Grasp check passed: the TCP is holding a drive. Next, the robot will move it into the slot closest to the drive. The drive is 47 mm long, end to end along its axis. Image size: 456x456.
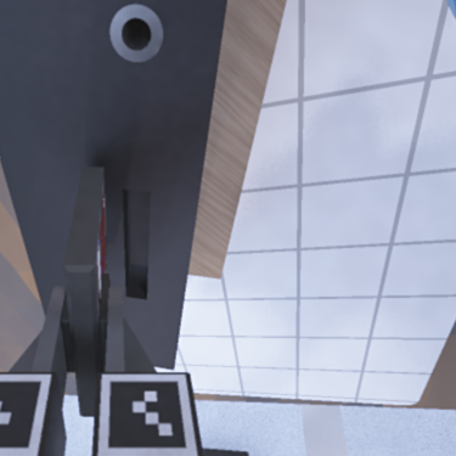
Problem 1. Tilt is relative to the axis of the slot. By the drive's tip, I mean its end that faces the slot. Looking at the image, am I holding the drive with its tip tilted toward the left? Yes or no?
Yes
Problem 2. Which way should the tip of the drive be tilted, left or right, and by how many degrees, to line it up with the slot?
Right, 9 degrees
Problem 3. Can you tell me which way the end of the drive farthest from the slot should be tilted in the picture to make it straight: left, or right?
Left
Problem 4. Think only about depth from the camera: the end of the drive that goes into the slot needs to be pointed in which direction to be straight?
Toward the camera
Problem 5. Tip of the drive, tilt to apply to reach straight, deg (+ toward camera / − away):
13°
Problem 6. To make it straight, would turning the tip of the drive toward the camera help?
Yes
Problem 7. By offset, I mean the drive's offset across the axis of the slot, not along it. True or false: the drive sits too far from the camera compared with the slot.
False
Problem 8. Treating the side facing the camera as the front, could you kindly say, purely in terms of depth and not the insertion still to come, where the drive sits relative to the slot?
In front of it
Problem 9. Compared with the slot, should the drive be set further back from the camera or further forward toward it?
Further back
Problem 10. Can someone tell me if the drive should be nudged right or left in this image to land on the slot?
It should be nudged right.
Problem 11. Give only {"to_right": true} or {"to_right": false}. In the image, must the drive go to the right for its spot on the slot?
{"to_right": true}
